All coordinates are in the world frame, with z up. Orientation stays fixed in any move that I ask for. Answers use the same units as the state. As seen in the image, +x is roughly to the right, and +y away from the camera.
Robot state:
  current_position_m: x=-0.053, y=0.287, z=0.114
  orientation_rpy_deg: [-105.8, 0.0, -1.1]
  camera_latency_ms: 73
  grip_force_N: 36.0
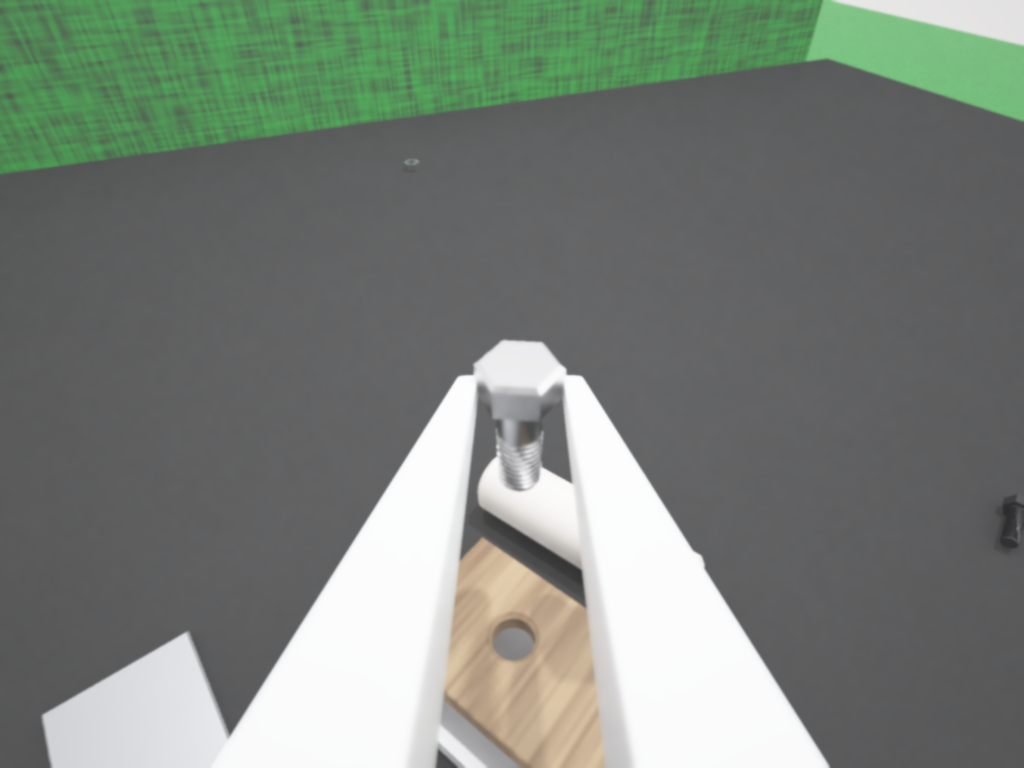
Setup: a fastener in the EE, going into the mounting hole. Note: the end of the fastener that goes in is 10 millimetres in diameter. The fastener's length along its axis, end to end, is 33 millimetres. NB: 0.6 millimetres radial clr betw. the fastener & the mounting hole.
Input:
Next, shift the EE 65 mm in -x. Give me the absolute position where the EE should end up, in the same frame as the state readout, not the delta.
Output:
x=-0.118, y=0.287, z=0.114
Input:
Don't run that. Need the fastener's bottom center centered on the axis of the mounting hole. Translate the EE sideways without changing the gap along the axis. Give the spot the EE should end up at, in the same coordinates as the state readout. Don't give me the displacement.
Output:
x=-0.055, y=0.270, z=0.114
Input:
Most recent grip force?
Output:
36.0 N
